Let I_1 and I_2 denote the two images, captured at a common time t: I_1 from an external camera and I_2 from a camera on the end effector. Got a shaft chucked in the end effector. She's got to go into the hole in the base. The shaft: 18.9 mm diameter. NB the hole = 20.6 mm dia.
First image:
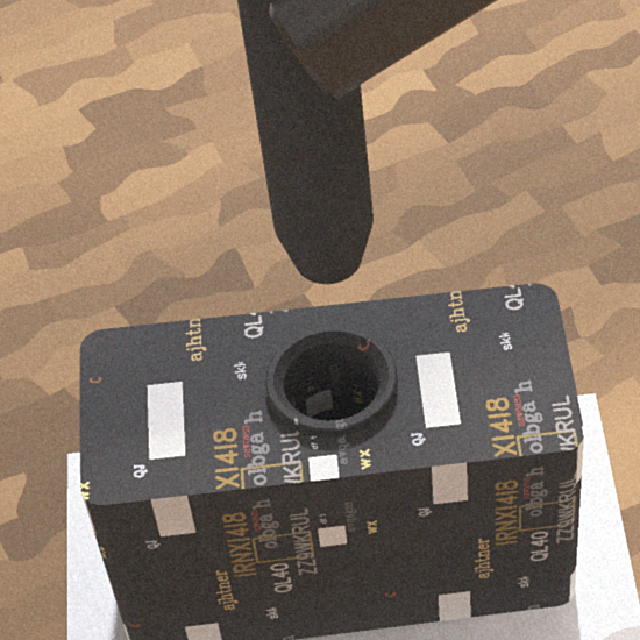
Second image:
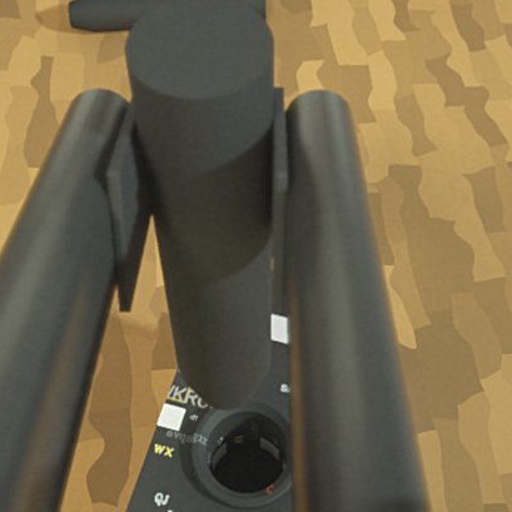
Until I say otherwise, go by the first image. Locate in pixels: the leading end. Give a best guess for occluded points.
(328, 258)
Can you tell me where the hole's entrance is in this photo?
(331, 376)
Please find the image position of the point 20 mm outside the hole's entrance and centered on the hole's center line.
(324, 317)
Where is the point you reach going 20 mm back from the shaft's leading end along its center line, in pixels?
(319, 188)
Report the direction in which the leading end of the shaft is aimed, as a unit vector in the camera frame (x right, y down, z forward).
[-0.01, 0.61, 0.79]
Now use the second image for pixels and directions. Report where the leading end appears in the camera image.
(226, 380)
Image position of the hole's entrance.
(246, 448)
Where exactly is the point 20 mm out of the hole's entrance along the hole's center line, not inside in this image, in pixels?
(245, 415)
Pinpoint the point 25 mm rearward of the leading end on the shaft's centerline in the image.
(221, 321)
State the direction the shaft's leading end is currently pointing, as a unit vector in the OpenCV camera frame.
[0.01, 0.66, 0.75]
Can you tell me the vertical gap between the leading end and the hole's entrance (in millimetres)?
42
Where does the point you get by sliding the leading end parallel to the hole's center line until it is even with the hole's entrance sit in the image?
(231, 453)
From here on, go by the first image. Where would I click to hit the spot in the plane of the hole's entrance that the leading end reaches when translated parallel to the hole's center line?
(342, 386)
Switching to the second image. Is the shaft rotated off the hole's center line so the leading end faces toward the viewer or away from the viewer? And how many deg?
1° toward
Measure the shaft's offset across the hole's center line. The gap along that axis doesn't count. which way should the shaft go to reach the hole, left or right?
right
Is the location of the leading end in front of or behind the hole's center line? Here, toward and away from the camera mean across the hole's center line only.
In front
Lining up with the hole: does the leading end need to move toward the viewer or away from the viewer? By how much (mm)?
1 mm away
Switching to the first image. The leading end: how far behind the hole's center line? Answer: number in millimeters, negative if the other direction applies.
-3
